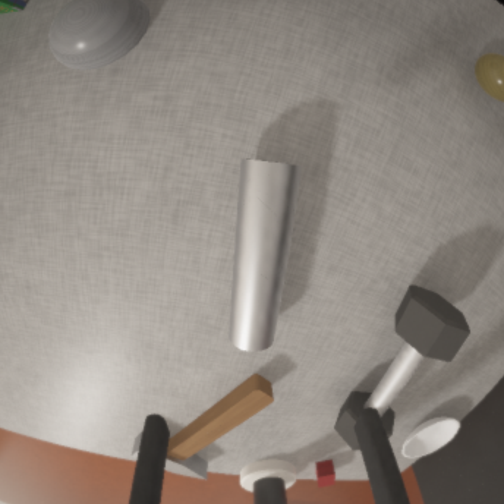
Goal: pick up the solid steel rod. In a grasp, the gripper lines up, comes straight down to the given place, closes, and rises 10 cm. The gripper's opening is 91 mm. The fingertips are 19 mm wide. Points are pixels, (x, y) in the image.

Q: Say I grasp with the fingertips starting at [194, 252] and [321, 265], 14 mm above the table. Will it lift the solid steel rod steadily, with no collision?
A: Yes
